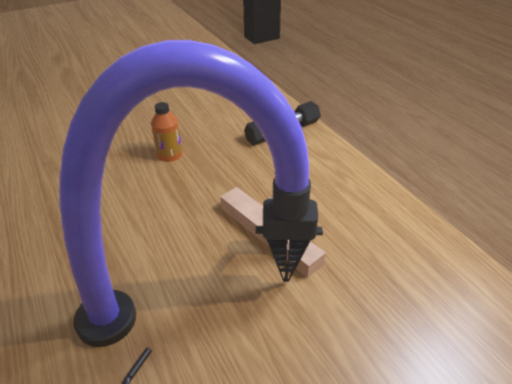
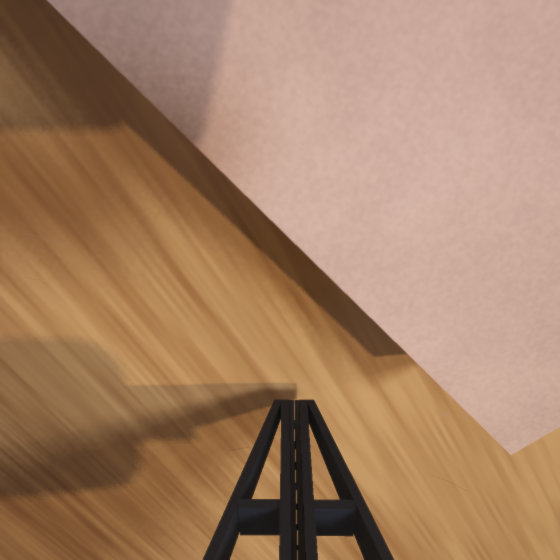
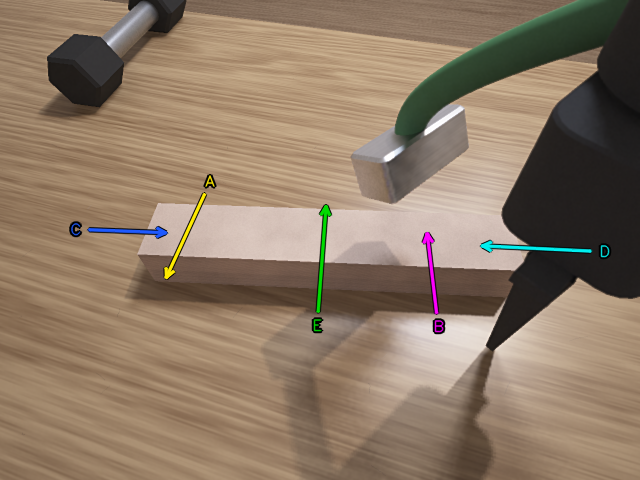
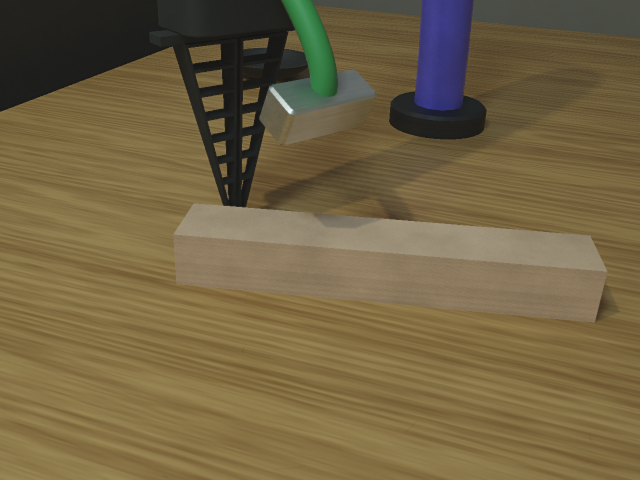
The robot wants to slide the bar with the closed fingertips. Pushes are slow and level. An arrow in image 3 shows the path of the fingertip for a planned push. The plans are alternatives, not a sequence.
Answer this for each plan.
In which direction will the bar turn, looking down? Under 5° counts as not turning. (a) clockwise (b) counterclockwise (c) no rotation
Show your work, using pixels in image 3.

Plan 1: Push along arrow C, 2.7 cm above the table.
Center of mass: [328, 249]
Path: [89, 229] to [165, 232]
The line of the push goes through the center of mass.
That leaves almost no lever to turn it.
Answer: c

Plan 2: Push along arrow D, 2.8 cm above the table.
Center of mass: [328, 249]
Path: [590, 251] to [482, 245]
The line of the push goes through the center of mass.
That leaves almost no lever to turn it.
Answer: c
